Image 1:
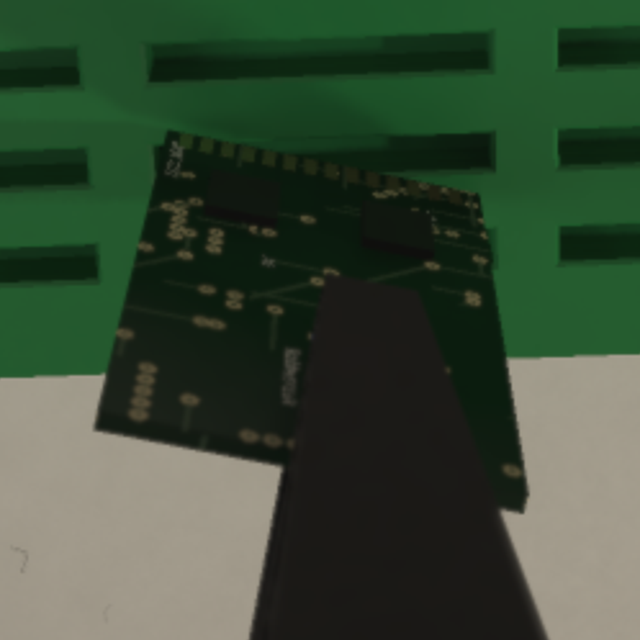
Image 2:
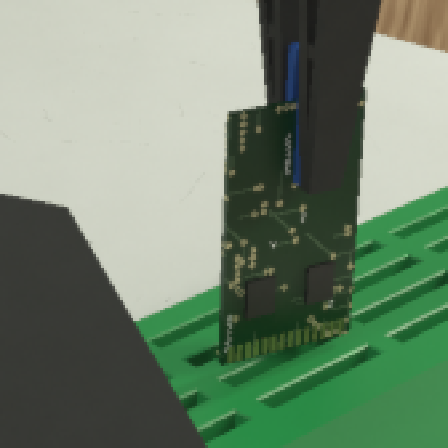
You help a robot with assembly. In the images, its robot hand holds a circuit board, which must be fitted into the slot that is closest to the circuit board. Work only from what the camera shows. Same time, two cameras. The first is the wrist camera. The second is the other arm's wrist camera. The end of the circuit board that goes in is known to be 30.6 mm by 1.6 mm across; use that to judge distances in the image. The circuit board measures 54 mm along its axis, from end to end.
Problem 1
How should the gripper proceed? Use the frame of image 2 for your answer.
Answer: Twist the circuit board 15° counterclockwise, as seen from its tail end. Then slide it straight in.
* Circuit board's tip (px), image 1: (322, 168)
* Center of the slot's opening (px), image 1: (322, 158)
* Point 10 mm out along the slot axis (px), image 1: (321, 199)
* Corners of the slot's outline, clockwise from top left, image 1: (152, 147), (491, 133), (492, 169), (155, 182)
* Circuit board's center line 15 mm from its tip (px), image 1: (320, 232)
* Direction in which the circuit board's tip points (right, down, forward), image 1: [0.00, -0.33, 0.95]
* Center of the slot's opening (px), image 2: (283, 355)
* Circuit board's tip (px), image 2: (284, 347)
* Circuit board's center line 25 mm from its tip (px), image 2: (290, 237)
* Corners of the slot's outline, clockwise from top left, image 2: (220, 378), (329, 326), (343, 333), (234, 386)
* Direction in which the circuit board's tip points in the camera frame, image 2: [0.03, 0.92, 0.39]
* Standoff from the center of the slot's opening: 1.9 mm
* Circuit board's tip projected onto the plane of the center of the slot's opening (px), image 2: (283, 355)
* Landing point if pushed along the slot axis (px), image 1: (322, 161)
